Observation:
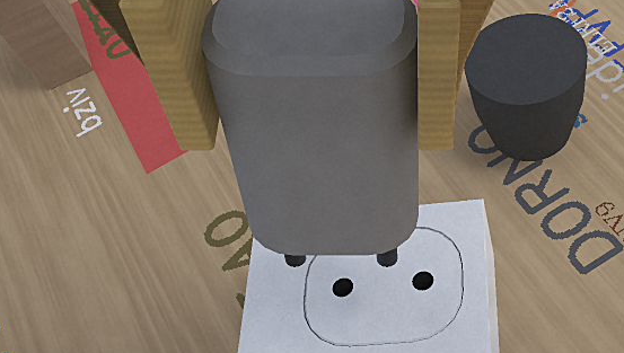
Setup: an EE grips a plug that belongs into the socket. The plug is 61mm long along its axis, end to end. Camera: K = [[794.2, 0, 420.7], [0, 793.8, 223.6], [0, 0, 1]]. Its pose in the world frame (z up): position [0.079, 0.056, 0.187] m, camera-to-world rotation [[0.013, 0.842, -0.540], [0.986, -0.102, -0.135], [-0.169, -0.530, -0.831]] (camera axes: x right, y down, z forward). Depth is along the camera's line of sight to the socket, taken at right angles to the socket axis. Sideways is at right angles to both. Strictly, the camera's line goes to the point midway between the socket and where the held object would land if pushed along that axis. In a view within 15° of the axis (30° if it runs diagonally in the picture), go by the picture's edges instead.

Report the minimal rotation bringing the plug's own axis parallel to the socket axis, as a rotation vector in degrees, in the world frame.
[10, 6, 0]
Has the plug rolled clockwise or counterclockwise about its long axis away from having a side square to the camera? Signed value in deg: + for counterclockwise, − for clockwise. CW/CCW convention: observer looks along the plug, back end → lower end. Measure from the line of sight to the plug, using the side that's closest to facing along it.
-10
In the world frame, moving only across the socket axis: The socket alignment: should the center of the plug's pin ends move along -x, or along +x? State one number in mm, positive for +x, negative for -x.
-4.6
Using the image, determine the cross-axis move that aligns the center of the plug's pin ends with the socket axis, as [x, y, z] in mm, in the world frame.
[-4.6, 4.3, 0.0]
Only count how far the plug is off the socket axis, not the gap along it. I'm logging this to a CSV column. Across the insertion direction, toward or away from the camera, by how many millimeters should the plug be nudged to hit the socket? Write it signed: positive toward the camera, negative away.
-2.5
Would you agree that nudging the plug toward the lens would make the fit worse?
Yes
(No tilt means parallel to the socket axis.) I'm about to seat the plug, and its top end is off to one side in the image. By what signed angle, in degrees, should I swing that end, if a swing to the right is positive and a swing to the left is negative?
-11°
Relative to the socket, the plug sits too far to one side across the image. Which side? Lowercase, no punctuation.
left
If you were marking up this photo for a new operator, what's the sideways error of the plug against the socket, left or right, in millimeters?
Left, 5.8 mm
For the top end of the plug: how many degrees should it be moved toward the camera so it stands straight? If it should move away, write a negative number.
+2°
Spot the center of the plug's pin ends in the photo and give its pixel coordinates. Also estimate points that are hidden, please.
[341, 260]
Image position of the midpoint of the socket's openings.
[382, 284]
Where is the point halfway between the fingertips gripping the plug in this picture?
[320, 103]
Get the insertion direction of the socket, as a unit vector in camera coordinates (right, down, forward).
[0.17, 0.53, 0.83]
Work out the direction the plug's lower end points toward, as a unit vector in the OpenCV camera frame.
[0.00, 0.63, 0.78]
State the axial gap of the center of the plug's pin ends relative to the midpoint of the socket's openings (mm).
20.3 mm
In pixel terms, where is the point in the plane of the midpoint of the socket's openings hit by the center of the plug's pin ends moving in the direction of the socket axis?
[363, 303]
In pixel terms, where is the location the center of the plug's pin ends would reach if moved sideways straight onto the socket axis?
[362, 239]
